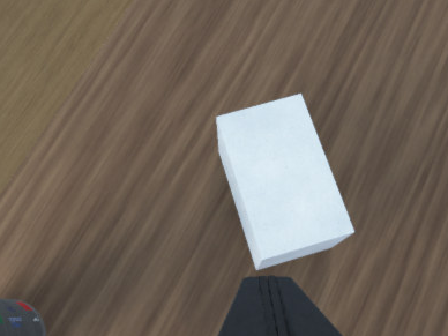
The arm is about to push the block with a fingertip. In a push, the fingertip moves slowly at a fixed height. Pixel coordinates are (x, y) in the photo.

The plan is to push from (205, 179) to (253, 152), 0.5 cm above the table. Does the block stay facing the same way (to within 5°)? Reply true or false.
false
